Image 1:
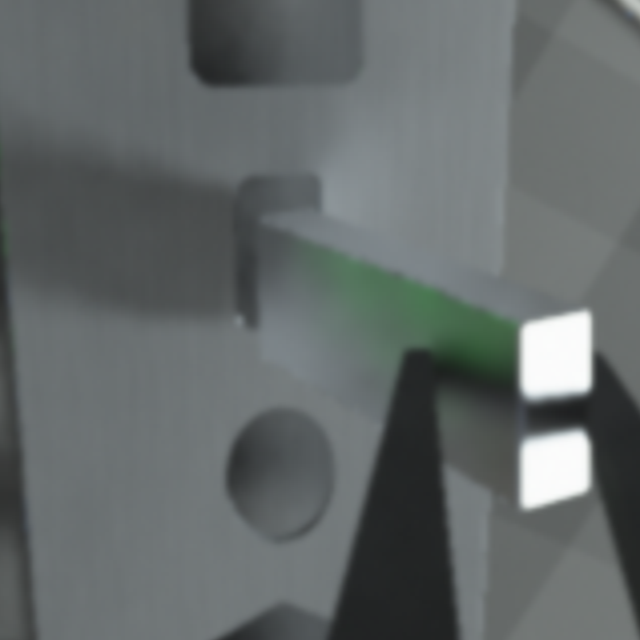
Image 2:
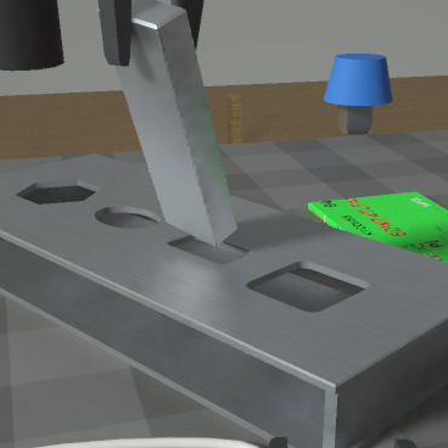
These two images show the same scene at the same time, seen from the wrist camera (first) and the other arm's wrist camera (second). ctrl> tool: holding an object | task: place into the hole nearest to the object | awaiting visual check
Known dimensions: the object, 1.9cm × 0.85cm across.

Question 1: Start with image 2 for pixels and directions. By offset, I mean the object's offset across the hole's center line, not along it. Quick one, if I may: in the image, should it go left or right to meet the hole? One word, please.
right
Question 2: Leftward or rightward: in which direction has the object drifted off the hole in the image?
Leftward
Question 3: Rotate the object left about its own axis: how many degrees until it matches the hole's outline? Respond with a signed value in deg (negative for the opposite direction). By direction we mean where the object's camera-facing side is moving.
0
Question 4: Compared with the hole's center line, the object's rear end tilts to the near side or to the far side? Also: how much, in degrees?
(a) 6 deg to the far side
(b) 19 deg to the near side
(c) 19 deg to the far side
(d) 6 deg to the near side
b
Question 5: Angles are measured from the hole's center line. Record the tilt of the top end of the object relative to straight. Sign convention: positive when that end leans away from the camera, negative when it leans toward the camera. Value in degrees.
-19°
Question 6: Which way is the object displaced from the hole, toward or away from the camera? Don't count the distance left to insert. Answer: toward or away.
away
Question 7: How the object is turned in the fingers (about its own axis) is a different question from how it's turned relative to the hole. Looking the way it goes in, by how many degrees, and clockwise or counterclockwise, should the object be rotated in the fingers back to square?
It should be rotated 3° clockwise back to square.
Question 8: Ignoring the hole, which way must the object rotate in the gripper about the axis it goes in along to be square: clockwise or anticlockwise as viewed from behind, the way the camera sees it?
clockwise
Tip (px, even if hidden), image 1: (285, 281)
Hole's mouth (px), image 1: (279, 253)
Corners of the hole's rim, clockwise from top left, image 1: (235, 177), (320, 175), (320, 324), (238, 329)
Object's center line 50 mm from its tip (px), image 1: (512, 389)
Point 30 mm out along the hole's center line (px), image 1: (307, 342)
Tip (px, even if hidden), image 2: (201, 226)
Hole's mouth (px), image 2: (208, 247)
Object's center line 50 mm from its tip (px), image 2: (149, 40)
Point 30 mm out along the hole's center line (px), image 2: (204, 130)
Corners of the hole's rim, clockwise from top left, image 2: (165, 242), (196, 232), (253, 252), (222, 264)
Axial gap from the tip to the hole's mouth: 5.4 mm
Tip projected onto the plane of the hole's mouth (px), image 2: (202, 245)
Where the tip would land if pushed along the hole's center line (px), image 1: (281, 267)
